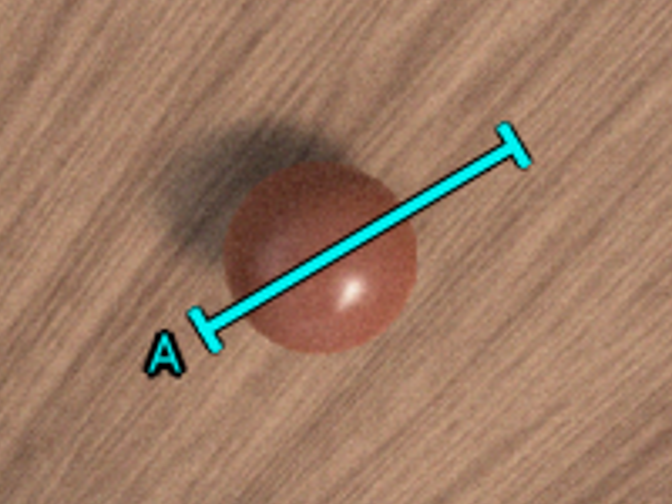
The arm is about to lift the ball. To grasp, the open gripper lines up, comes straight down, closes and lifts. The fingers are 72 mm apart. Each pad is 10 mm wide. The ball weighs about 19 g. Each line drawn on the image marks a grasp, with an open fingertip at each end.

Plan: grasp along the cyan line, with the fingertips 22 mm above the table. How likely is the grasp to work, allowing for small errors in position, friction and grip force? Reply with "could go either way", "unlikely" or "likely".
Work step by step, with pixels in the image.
Open fingertips: [205, 330] and [514, 145]
Way in: clear.
The fingers overlap it by 17 mm from their tips.
Width at the pads: 37 mm
Once gripped, the pads press on it about 10° from head-on.
Weight: about 19 g
Center of mass: [319, 258], 1 mm horizontally from the middle of where it's gripped
The pads can hold that.
Answer: likely
